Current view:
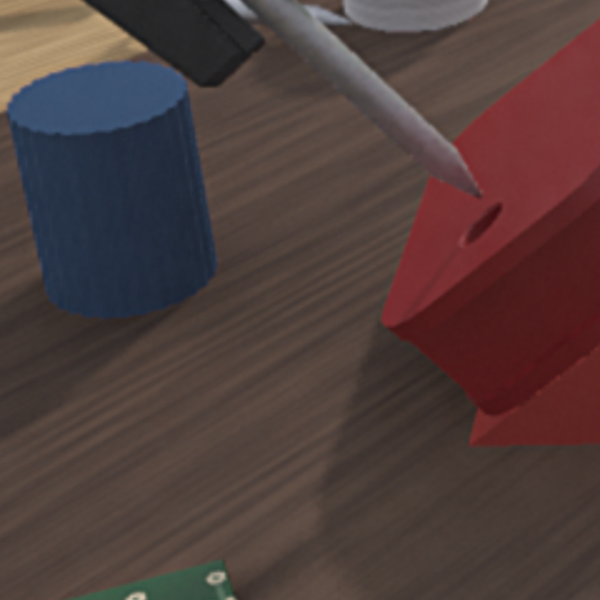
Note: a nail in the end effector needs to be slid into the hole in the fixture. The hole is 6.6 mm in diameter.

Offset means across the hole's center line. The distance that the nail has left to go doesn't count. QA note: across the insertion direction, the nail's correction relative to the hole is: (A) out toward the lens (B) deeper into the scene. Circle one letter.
A
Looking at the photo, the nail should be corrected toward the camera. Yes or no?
Yes
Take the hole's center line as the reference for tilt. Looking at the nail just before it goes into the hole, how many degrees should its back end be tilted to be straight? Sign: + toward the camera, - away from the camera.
-9.1°
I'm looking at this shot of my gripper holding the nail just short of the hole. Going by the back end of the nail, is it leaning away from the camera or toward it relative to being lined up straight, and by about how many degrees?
Toward the camera, 9.1°
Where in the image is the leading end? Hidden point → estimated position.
[480, 196]
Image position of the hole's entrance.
[480, 224]
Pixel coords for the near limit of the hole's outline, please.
[486, 229]
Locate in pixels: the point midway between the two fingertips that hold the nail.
[290, 17]
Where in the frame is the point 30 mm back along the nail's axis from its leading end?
[303, 32]
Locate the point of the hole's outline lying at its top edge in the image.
[499, 205]
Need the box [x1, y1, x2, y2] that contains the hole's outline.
[460, 204, 500, 244]
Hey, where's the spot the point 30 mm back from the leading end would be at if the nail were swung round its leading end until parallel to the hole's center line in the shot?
[297, 25]
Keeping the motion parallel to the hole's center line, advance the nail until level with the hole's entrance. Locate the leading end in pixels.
[489, 205]
